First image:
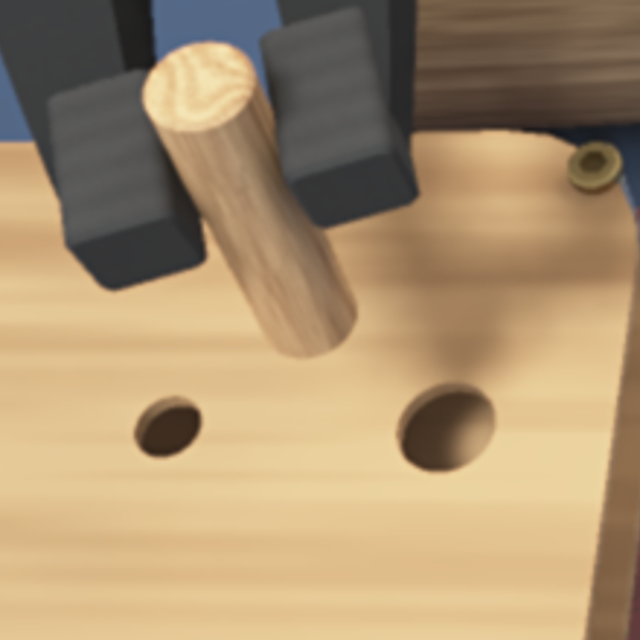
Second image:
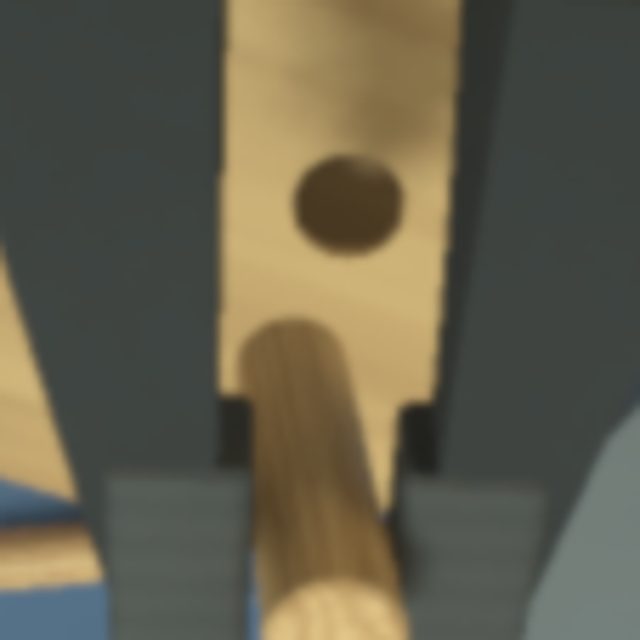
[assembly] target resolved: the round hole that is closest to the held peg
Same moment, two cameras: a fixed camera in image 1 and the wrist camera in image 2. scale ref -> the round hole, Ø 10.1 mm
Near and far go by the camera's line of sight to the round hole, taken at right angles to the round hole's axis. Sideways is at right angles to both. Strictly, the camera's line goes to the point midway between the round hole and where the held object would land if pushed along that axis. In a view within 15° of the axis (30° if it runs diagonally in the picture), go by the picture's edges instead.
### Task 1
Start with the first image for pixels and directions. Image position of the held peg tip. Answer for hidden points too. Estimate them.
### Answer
(311, 320)

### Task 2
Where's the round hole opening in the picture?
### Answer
(446, 427)

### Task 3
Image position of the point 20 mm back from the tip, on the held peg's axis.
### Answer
(247, 186)

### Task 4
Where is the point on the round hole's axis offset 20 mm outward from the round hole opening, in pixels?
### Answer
(384, 320)

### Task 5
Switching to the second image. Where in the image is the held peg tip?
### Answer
(291, 365)

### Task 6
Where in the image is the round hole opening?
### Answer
(348, 206)

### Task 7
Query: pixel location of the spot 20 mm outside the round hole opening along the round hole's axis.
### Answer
(358, 308)

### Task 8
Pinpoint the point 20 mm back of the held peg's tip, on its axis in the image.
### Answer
(315, 515)

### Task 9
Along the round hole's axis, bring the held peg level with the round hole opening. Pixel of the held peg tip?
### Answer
(289, 224)

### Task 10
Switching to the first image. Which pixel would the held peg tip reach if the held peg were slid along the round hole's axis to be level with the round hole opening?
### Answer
(399, 458)

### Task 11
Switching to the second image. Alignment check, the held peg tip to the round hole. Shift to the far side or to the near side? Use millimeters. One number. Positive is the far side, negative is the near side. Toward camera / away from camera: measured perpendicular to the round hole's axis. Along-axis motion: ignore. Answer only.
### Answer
-1.5

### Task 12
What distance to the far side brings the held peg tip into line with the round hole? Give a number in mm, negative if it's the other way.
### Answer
-1.5

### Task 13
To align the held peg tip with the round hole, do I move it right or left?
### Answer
right

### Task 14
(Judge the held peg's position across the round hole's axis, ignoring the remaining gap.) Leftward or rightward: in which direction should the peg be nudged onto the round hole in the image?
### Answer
Rightward

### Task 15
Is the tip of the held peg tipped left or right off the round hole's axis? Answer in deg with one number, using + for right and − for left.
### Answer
-4

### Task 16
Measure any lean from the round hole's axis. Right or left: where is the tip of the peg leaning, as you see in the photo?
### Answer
left
